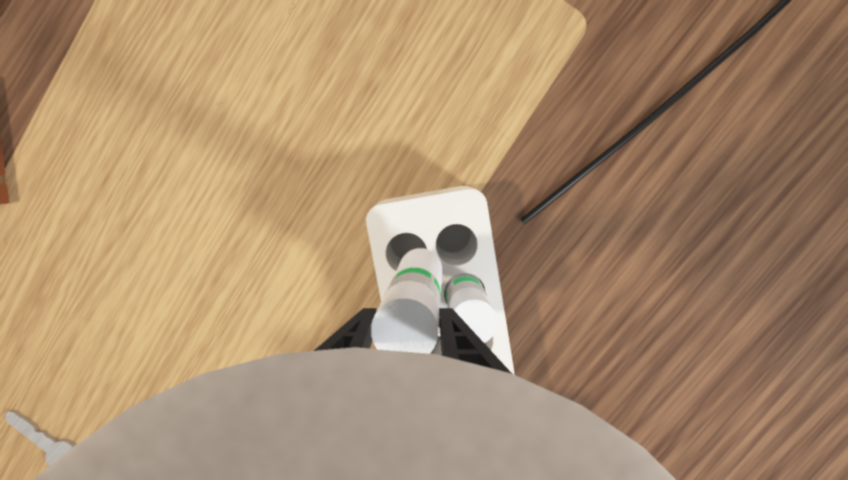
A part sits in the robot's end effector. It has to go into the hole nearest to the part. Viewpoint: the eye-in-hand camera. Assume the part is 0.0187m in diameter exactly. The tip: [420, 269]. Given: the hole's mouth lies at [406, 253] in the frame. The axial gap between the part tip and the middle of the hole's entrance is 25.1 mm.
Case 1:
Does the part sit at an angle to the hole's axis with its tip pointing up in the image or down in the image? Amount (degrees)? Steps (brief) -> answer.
Tip at [420, 269]
50 mm back along its center line: [413, 296]
If it were straight, that would be at [420, 296]
The difference has a component of 0.3 px down in the image
At about 2.81 px/mm, that's 0.3 / 2.81 = 0.1 mm
Its rear end leans asin(0.1 / 50) = 0° that way
So: 0 deg
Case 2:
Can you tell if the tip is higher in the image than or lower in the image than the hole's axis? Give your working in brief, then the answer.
Tip at [420, 269], hole at [406, 253]
Gap along the axis ≈ 25.1 mm
Pushed straight in, it lands at [421, 259]
Its miss has a component of 5.6 px down in the image
Scale that way ≈ 2.04 px/mm
Offset = 5.6 / 2.04 = 2.7 mm
So: lower
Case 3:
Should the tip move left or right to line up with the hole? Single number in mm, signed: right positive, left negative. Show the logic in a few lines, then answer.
Tip at [420, 269], hole at [406, 253]
Gap along the axis ≈ 25.1 mm
Pushed straight in, it lands at [421, 259]
Its miss has a component of 14.4 px right
Scale that way ≈ 2.07 px/mm
Offset = 14.4 / 2.07 = 7.0 mm
So: -7.0
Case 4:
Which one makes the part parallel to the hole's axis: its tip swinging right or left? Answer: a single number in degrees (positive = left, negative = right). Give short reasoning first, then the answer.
Tip at [420, 269]
50 mm back along its center line: [413, 296]
If it were straight, that would be at [420, 296]
The difference has a component of 6.4 px left
At about 2.88 px/mm, that's 6.4 / 2.88 = 2.2 mm
Its rear end leans asin(2.2 / 50) = 3° that way, so its tip points right
So: 3
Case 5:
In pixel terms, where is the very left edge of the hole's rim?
[385, 253]
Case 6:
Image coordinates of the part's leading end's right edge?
[439, 269]
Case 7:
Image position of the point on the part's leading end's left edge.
[401, 268]
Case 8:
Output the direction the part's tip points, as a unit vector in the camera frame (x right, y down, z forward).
[0.04, -0.14, 0.99]
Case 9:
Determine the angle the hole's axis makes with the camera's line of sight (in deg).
10
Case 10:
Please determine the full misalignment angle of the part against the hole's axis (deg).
3
